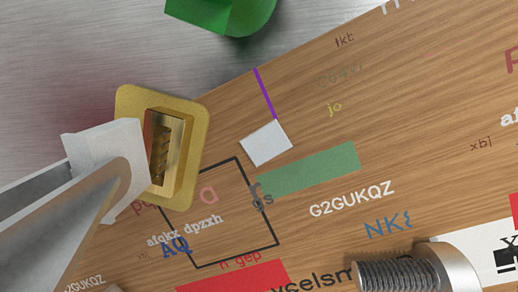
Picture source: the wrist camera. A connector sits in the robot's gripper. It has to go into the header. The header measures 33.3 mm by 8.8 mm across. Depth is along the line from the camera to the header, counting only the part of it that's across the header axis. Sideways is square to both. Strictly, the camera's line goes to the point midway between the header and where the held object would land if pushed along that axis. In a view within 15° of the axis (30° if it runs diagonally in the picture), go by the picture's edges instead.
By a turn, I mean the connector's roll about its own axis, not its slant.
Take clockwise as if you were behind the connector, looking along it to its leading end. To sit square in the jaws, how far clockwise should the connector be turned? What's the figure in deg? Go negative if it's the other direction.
2

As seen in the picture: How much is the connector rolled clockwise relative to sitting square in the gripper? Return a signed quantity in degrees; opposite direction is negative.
-2

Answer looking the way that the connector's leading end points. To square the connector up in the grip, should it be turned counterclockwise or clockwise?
Clockwise
